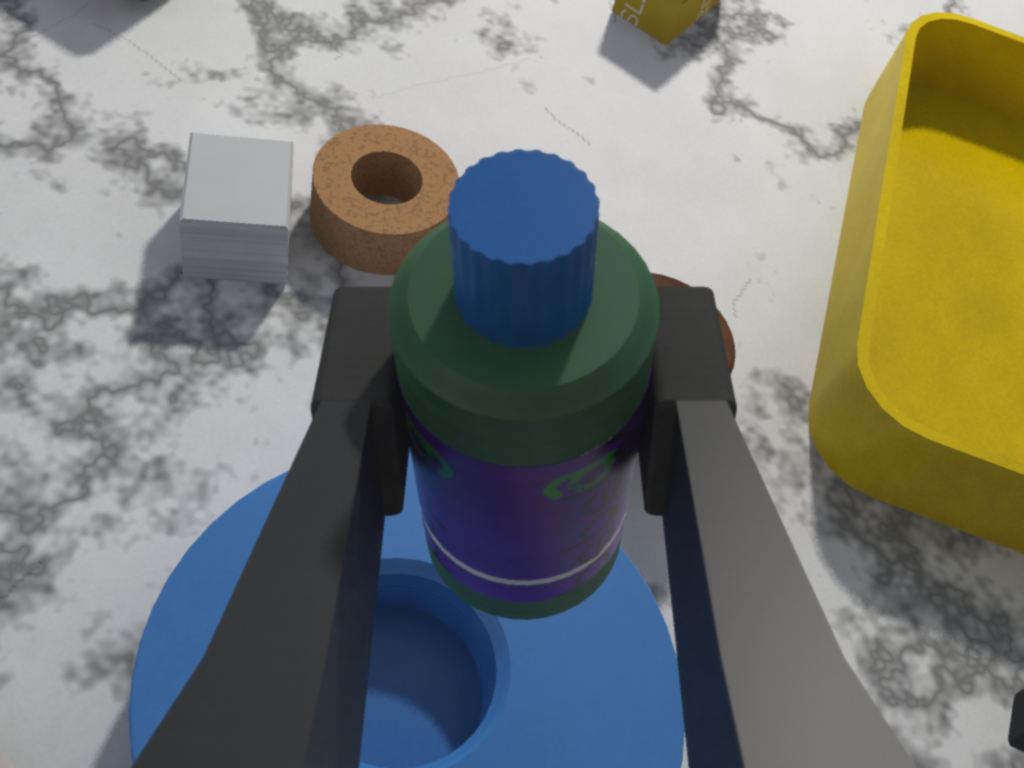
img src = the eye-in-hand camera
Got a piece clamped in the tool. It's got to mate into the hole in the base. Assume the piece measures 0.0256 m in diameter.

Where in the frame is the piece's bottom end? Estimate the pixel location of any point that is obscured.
(523, 532)
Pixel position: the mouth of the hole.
(399, 662)
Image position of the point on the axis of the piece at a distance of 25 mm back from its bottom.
(523, 439)
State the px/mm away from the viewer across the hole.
6.1
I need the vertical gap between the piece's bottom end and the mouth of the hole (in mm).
41.4
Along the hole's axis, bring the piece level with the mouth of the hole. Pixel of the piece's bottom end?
(473, 643)
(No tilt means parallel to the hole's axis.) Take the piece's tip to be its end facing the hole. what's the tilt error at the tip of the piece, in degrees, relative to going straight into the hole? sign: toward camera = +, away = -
-4°
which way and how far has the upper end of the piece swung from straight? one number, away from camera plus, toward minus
-4°
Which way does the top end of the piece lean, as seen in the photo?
Left
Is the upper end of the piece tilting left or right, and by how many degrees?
Left, 10 degrees
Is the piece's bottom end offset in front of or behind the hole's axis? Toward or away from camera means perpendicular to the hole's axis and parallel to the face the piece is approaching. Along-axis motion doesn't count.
Behind
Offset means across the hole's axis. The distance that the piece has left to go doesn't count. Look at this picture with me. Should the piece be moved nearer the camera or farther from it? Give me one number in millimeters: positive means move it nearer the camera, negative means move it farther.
+7.5 mm
